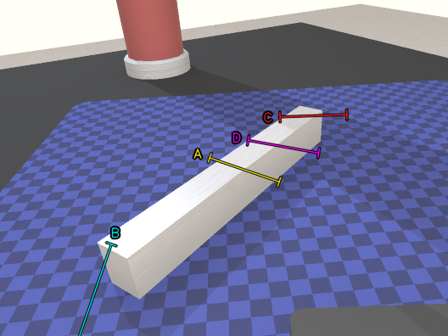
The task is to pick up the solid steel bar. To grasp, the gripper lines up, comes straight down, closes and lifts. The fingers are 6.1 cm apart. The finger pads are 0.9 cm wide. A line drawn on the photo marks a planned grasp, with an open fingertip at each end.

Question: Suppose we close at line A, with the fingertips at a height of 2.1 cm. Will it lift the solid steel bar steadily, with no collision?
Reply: Yes
